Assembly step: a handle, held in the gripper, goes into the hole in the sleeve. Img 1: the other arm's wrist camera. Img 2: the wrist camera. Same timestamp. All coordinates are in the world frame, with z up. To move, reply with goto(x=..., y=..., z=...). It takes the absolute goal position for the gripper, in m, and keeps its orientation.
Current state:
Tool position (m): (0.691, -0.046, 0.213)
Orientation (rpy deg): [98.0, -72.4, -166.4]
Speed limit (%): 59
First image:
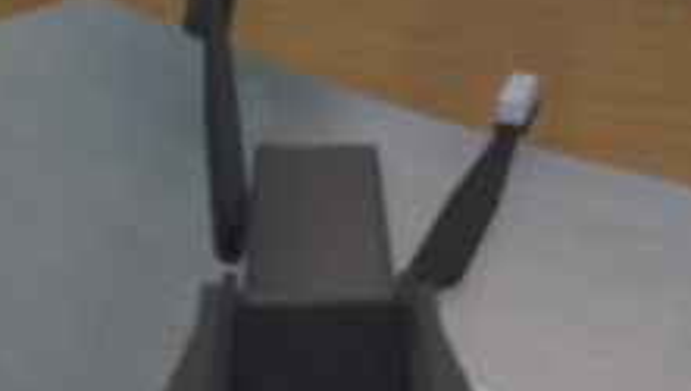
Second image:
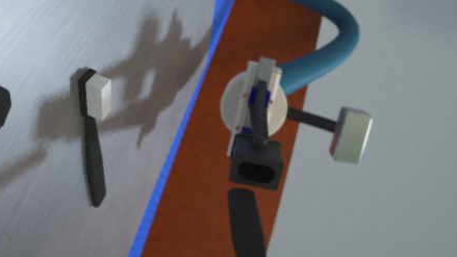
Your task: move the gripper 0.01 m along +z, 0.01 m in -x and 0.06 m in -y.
goto(x=0.681, y=-0.106, z=0.223)
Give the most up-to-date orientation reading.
[98.0, -72.4, -166.4]
